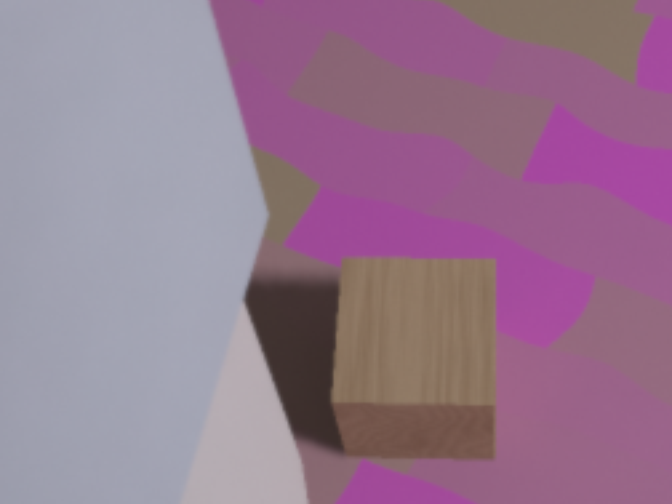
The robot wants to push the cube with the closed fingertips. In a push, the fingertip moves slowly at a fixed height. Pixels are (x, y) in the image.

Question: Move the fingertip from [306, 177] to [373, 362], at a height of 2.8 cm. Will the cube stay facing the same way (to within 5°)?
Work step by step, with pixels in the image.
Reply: In the image, it goes mostly down.
The center of mass is at [419, 360]. Projected to the push's height, it's at [417, 342].
The push's line passes left of the center of mass.
Pushing down, left of the center of mass, turns it counterclockwise.
Answer: No
